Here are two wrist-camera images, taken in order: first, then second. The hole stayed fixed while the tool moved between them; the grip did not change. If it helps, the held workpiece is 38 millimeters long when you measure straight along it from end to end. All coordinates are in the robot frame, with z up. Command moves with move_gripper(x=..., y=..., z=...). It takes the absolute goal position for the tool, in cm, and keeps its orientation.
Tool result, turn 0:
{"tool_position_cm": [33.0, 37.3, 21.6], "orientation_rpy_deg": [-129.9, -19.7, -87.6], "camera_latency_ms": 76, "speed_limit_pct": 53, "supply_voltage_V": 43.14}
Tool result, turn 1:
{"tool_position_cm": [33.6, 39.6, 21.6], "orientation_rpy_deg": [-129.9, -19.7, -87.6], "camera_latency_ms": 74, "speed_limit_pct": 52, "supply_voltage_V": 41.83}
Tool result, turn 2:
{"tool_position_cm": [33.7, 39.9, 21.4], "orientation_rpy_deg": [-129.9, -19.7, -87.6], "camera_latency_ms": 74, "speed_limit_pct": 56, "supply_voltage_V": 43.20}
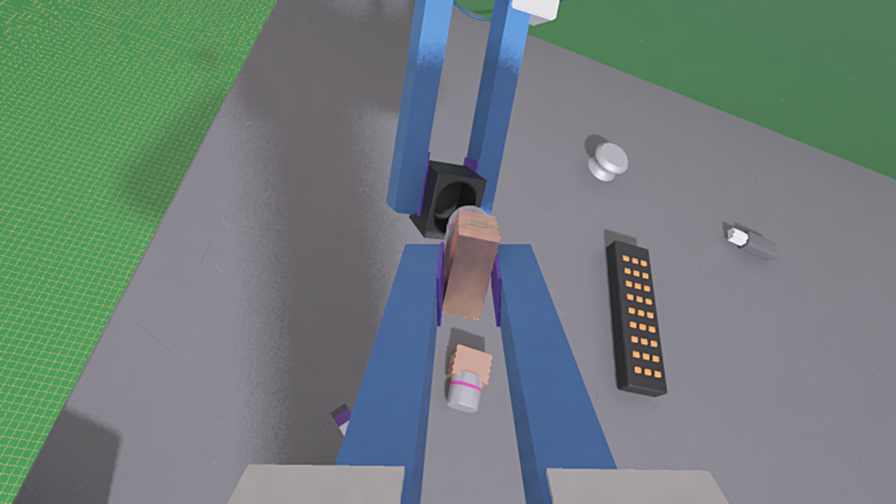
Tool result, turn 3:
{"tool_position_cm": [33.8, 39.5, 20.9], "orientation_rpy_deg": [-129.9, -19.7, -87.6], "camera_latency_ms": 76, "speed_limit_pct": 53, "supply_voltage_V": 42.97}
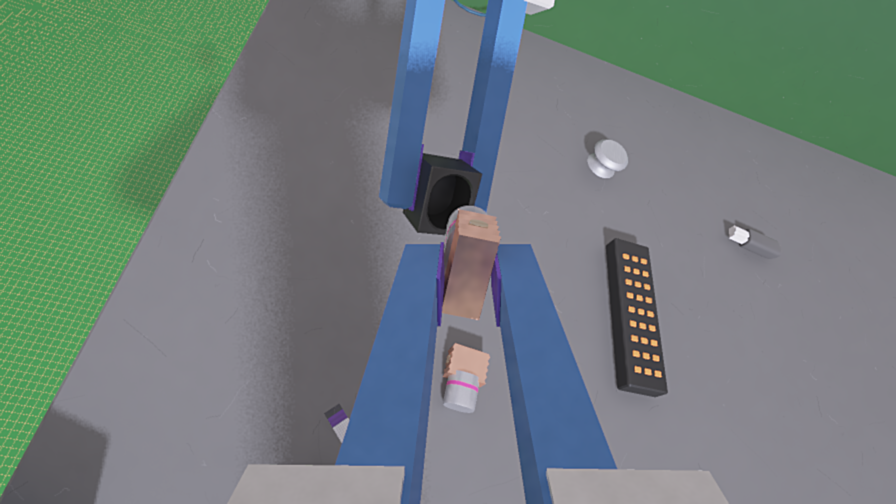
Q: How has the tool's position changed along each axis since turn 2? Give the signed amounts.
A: [0.1, -0.4, -0.5]
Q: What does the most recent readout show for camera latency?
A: 76 ms
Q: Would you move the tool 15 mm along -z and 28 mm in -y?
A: move_gripper(x=33.8, y=36.7, z=19.4)
